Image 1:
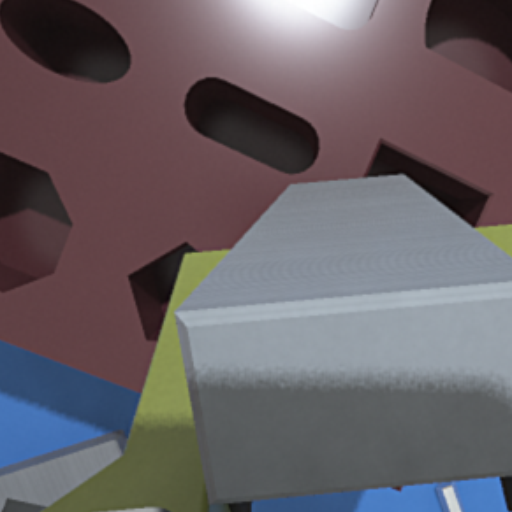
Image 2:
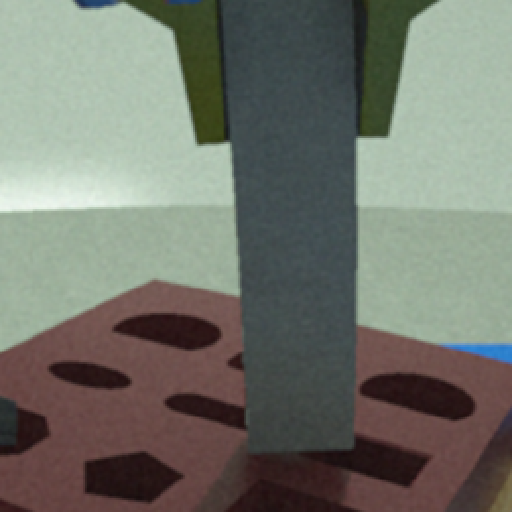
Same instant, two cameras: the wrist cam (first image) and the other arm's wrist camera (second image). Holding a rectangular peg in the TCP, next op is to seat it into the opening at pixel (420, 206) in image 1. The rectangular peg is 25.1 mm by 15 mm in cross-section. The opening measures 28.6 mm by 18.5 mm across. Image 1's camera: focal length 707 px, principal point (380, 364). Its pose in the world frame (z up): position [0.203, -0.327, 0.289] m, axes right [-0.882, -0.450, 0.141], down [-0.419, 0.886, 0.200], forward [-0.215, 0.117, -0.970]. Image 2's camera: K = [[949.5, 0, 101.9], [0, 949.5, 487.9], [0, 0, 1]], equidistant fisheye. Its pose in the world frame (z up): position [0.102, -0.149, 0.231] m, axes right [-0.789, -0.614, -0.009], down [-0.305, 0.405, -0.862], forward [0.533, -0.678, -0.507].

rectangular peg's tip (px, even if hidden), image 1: (350, 213)
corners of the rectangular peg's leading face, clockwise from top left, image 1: (295, 187), (399, 178), (403, 237), (302, 246)
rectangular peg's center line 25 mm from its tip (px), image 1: (351, 227)
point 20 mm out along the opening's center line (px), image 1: (439, 204)
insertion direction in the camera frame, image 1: [-0.14, -0.20, 0.97]
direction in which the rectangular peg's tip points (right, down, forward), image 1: [-0.05, -0.32, 0.95]
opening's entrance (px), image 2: (365, 454)
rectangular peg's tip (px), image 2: (298, 436)
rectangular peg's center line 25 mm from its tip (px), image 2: (297, 345)
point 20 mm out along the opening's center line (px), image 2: (375, 380)
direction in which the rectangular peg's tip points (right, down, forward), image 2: [0.12, 0.80, 0.59]
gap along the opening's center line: 4 mm
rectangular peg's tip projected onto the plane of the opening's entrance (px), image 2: (297, 451)
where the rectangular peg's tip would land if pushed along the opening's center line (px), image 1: (348, 213)
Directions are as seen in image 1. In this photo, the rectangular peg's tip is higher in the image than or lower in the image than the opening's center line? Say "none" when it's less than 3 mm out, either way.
none
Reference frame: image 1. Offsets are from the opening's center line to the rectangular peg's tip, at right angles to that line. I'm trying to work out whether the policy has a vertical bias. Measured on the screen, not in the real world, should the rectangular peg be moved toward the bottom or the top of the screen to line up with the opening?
Top
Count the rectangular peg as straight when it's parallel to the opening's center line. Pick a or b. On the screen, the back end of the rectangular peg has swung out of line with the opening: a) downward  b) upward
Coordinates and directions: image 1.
a
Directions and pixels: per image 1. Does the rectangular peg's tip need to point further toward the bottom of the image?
Yes
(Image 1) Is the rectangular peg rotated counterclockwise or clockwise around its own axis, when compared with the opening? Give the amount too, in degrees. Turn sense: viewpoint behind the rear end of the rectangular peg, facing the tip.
30 degrees counterclockwise
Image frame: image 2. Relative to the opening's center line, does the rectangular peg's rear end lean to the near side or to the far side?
near side
